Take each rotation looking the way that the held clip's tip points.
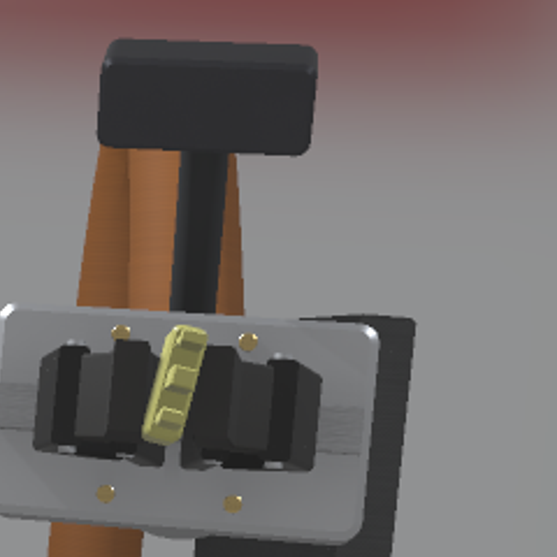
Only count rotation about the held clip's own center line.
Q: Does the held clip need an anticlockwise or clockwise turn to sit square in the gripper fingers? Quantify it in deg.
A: clockwise, 10 deg

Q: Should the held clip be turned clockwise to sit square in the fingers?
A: yes
